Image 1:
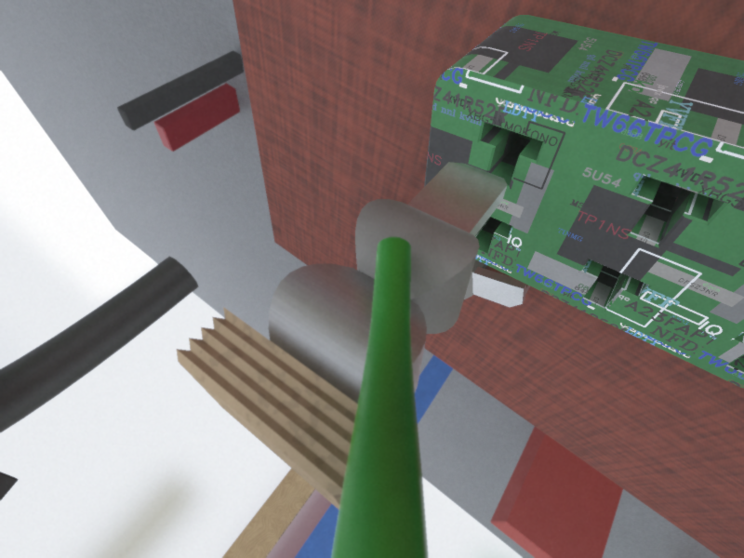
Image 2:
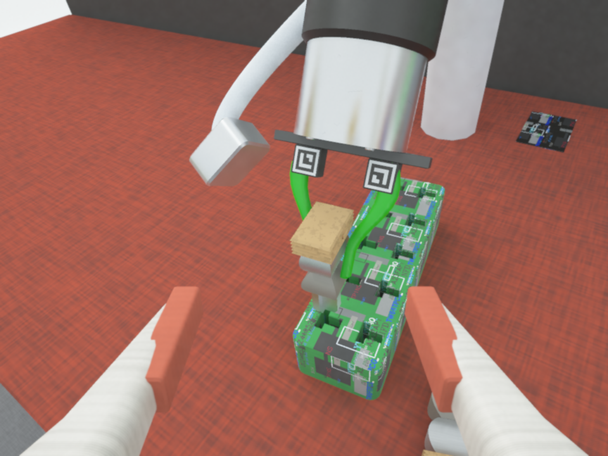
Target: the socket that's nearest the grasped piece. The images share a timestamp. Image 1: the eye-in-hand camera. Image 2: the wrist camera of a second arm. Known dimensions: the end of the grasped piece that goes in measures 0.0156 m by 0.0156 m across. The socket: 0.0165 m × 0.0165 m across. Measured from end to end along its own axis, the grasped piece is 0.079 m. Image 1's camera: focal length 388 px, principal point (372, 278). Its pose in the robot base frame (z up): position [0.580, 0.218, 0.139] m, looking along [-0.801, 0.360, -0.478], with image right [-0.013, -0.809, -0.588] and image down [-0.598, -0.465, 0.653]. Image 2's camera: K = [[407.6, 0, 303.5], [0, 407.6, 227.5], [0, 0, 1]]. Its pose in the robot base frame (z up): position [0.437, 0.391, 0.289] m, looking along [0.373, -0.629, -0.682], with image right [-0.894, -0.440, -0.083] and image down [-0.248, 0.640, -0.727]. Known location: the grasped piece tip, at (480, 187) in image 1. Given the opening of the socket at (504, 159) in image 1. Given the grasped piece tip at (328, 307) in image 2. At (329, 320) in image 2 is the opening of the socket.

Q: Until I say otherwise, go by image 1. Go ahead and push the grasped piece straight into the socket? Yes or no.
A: Yes. It's lined up and straight, so push it straight in.
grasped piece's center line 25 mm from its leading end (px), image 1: (431, 245)
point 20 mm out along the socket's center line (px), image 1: (471, 198)
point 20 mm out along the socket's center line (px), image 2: (328, 303)
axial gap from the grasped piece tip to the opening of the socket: 14.9 mm
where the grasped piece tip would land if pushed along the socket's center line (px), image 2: (329, 320)
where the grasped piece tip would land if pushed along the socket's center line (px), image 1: (504, 158)

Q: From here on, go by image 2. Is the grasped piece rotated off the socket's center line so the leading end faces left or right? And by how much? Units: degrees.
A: 0°
